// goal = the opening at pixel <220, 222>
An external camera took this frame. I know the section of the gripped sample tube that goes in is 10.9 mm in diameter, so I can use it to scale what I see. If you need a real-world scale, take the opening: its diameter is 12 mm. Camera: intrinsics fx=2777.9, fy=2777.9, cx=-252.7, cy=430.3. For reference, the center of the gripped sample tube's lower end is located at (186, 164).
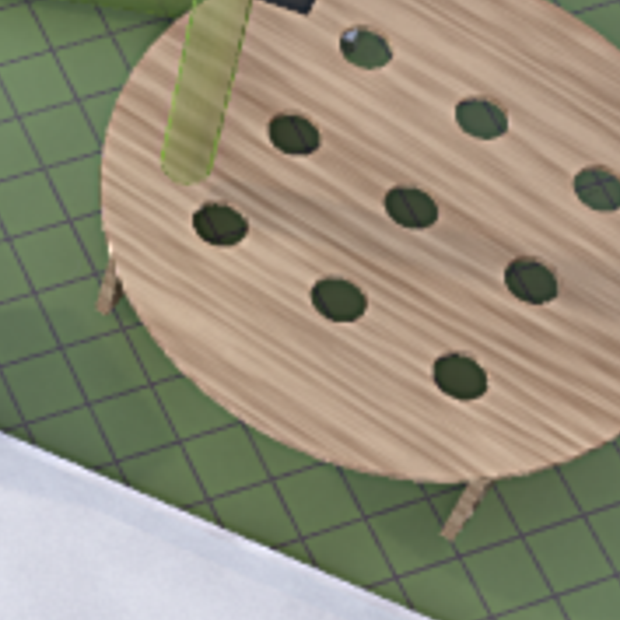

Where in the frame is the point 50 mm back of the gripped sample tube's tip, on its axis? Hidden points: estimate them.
(217, 26)
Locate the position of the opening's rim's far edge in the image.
(228, 200)
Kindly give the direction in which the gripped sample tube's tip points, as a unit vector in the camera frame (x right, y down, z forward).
[0.02, 0.44, 0.90]
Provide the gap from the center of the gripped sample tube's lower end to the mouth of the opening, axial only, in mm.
9.1 mm
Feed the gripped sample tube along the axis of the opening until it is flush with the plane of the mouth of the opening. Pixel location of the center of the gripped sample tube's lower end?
(178, 189)
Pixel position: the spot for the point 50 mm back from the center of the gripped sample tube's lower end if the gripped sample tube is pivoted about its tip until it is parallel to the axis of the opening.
(231, 17)
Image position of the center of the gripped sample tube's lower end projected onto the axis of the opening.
(229, 198)
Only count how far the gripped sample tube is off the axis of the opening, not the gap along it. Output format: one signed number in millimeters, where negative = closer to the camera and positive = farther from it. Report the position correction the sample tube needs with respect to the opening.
-5.1
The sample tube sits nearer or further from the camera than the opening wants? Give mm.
Further, 5.1 mm.
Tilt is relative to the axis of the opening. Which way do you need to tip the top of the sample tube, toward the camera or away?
away
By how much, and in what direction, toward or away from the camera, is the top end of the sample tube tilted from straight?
3° toward the camera
